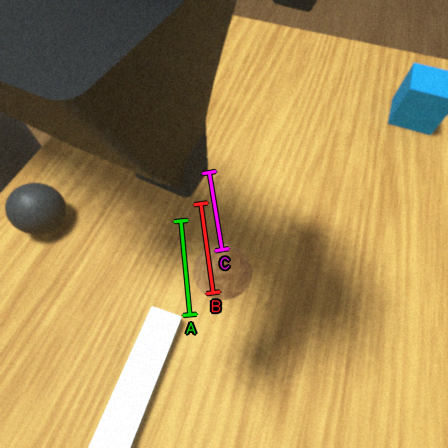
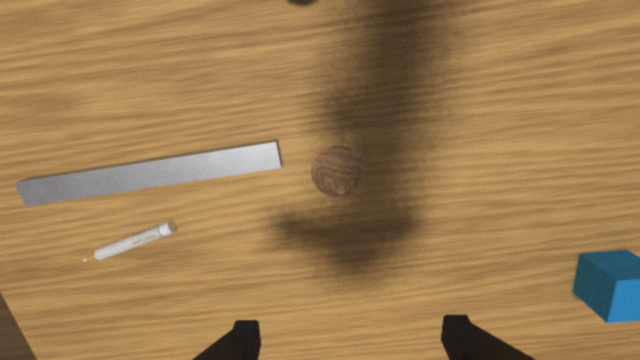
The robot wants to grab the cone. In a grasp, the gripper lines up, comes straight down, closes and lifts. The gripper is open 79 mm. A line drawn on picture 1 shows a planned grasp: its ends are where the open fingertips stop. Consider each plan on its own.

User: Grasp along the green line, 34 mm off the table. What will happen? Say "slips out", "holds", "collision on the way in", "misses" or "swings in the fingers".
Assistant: misses

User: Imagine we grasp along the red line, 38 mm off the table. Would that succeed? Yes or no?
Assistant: No
